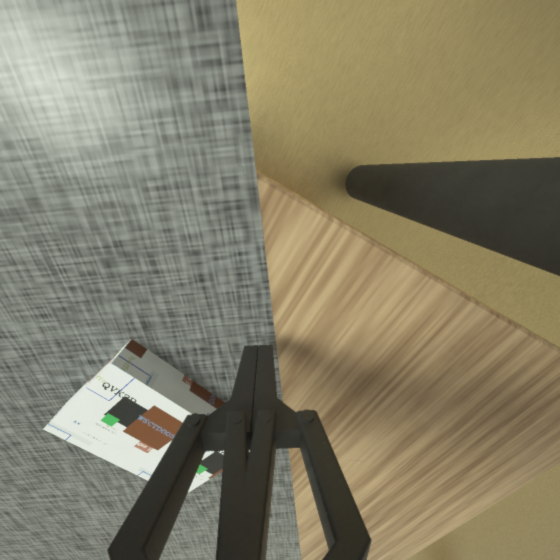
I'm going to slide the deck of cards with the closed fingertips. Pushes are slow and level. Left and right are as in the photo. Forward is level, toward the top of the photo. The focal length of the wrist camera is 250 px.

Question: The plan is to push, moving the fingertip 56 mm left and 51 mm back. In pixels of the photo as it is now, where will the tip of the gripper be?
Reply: [169, 421]

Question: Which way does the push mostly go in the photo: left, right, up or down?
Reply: left

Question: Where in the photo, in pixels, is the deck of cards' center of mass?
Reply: [159, 425]

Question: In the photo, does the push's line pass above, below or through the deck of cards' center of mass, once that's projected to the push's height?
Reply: Through it

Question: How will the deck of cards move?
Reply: It slides along with almost no turn.

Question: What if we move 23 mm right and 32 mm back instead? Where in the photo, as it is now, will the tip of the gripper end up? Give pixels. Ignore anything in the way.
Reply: [300, 395]

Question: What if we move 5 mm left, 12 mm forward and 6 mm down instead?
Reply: [249, 327]
